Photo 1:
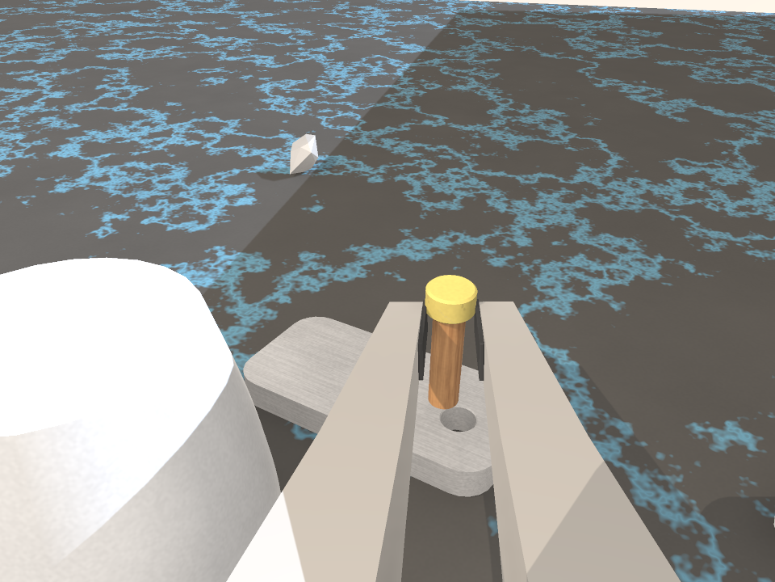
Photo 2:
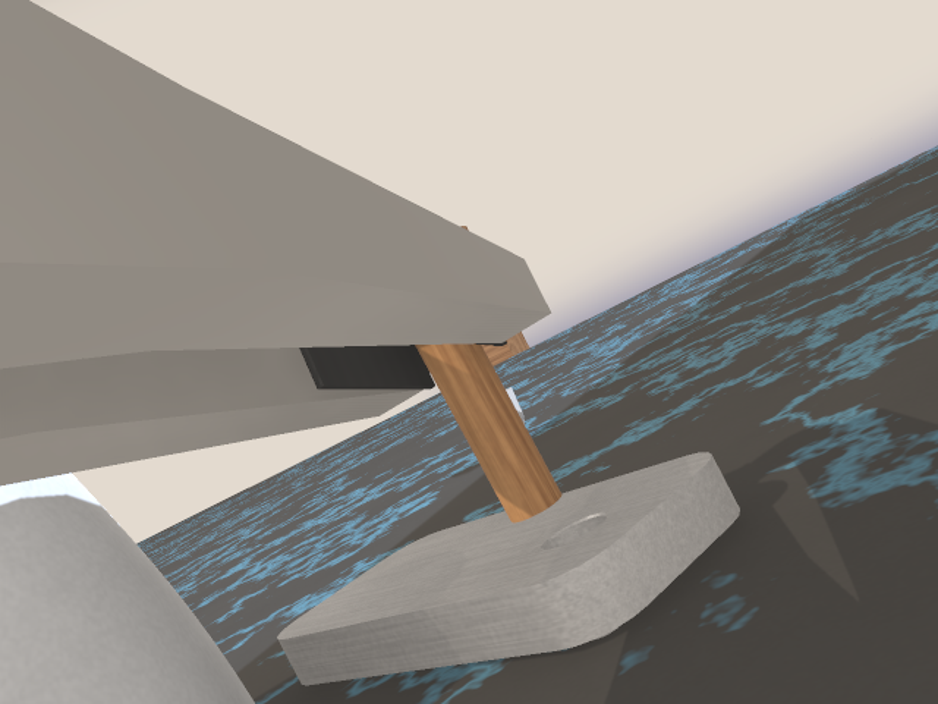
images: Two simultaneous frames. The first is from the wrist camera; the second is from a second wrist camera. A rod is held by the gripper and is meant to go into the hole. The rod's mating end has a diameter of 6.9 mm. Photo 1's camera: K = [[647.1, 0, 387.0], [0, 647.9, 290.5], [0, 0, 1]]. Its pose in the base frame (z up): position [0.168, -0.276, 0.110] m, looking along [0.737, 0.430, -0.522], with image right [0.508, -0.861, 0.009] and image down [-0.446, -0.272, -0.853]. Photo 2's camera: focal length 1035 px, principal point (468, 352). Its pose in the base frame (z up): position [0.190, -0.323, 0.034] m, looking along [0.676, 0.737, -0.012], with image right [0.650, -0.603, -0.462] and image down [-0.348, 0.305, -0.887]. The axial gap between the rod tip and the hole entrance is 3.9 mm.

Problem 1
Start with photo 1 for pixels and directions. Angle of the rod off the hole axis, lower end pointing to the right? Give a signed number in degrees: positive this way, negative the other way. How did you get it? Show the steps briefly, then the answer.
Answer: Lower end at (443, 398)
30 mm back along its center line: (451, 289)
If it were straight, that would be at (451, 285)
The difference has a component of 0.8 px to the right
At about 4.94 px/mm, that's 0.8 / 4.94 = 0.2 mm
Its top leans asin(0.2 / 30) = 0° that way
So: 0
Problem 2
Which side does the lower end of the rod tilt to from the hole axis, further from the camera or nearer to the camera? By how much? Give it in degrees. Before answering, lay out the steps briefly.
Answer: If it were straight, the rod would be seen about 49° from end-on
It's seen about 47° from end-on
Its top leans 49 - 47 = 2° nearer to the camera, so its lower end points further from the camera
So: further, 2 degrees
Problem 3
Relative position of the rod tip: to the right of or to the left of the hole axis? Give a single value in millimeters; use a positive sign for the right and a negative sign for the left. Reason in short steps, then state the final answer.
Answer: Lower end at (443, 398), hole at (458, 418)
Gap along the axis ≈ 3.9 mm
Pushed straight in, it lands at (442, 411)
Its miss has a component of 16.7 px to the left
Scale that way ≈ 4.38 px/mm
Offset = 16.7 / 4.38 = 3.8 mm
So: -3.8
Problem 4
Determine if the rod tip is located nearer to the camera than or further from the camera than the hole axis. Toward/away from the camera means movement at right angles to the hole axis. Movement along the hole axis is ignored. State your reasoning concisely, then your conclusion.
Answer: Photo 1: lower end at (443, 398), hole at (458, 418)
Photo 2: lower end at (536, 507), hole at (574, 530)
Let g be the gap along the axis, d the offset away from photo 1's camera, and s the offset to the right in photo 1
s ≈ -3.8 mm
In photo 1 it looks 4.1 mm out along the axis: 0.74 g + 0.67 d + 0.01 s = 4.1
In photo 2 it looks 4.5 mm out along the axis: 0.98 g + 0.19 d - 0.08 s = 4.5
Solving: g = 3.9 mm, d = 1.8 mm
So: further
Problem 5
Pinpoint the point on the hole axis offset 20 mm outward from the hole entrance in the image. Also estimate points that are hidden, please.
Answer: (464, 347)
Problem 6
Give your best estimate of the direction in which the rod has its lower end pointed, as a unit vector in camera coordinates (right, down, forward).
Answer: [-0.01, 0.83, 0.56]
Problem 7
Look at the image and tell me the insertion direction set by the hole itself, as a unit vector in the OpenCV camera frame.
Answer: [-0.01, 0.85, 0.52]
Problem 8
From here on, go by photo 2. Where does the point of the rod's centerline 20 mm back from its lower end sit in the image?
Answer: (457, 361)
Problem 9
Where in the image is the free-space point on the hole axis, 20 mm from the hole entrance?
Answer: (495, 379)
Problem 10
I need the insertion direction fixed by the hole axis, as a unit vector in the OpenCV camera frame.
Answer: [0.46, 0.89, 0.01]
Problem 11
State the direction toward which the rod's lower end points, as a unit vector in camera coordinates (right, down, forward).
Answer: [0.48, 0.88, 0.06]
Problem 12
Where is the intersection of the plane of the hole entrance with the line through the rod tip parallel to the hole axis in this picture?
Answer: (551, 536)
